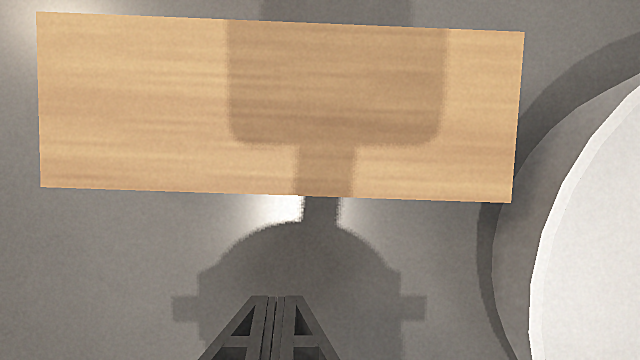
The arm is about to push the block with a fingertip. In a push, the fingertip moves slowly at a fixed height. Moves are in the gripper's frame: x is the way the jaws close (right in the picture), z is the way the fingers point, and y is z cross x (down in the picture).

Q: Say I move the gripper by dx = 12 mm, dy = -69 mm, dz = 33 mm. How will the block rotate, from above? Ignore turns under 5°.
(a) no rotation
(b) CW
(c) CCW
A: c

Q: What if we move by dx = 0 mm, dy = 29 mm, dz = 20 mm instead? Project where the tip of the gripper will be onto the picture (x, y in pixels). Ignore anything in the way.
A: (286, 322)

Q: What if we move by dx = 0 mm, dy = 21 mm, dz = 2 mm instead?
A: (281, 352)

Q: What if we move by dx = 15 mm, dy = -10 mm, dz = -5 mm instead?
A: (333, 304)
